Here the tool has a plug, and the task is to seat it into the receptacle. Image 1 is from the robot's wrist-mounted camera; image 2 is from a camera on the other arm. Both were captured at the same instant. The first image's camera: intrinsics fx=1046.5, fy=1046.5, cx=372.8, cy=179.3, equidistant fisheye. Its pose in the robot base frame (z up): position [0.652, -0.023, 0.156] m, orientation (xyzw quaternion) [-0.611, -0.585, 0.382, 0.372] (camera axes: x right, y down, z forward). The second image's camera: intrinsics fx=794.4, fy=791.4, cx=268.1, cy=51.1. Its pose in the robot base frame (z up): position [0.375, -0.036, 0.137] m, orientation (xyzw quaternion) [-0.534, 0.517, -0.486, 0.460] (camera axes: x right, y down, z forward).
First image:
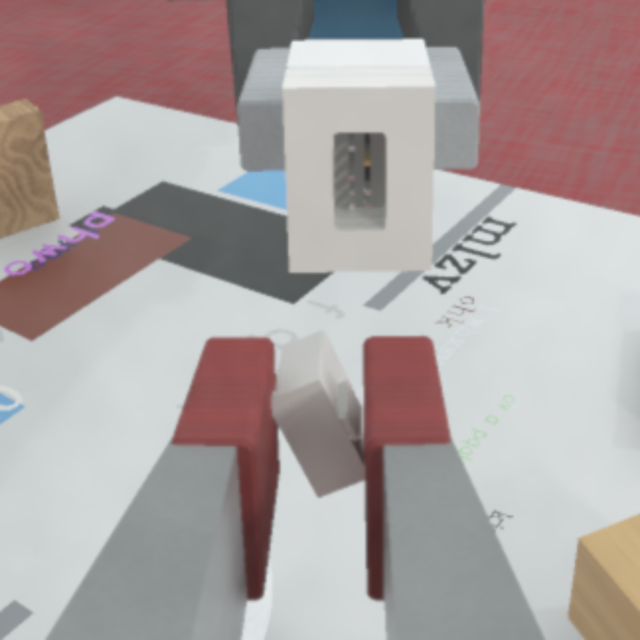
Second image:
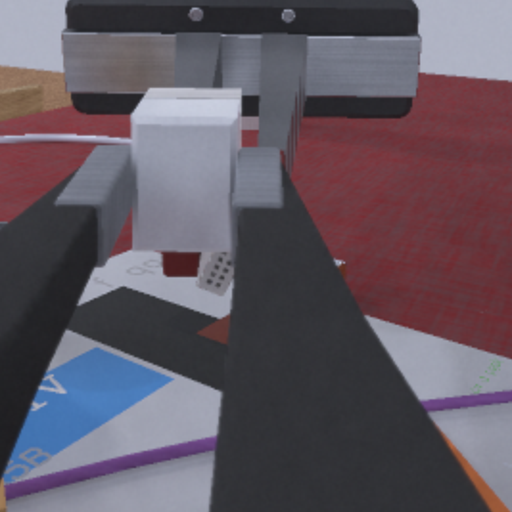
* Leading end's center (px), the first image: (322, 378)
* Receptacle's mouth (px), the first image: (359, 182)
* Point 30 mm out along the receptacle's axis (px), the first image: (362, 296)
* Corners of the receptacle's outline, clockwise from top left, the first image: (332, 132), (386, 132), (386, 230), (333, 230)
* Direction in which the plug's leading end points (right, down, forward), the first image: [-0.02, -0.23, 0.97]
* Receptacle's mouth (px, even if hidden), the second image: (195, 147)
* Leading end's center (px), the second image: (221, 268)
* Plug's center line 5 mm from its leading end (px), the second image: (222, 255)
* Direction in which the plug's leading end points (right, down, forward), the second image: [0.00, 0.31, -0.95]
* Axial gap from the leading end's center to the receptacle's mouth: 2.2 mm
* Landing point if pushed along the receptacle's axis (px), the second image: (220, 273)
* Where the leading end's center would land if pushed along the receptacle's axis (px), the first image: (323, 369)

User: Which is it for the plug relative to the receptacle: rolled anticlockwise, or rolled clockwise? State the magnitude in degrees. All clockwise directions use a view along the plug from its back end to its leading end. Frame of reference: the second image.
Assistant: Anticlockwise, 24°

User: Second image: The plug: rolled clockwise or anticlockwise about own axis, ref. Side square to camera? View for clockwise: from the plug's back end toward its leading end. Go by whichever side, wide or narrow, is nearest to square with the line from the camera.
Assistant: Anticlockwise

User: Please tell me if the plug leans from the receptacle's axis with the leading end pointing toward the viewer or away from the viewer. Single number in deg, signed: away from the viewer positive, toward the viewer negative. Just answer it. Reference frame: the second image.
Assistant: +8

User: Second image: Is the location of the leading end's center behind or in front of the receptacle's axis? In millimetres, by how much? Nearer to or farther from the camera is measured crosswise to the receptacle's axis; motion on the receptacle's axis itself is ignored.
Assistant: Behind, 26.0 mm

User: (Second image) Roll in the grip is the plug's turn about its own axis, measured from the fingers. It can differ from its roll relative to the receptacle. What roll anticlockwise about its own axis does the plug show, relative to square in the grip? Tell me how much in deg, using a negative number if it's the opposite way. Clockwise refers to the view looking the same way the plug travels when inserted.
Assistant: +24
